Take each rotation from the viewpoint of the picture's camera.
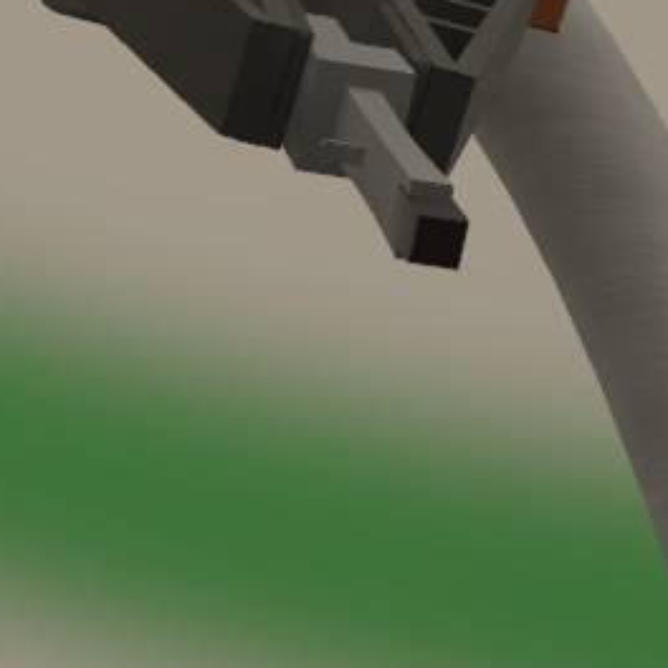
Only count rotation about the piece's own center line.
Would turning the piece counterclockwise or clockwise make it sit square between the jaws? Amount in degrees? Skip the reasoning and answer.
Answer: Clockwise, 5°
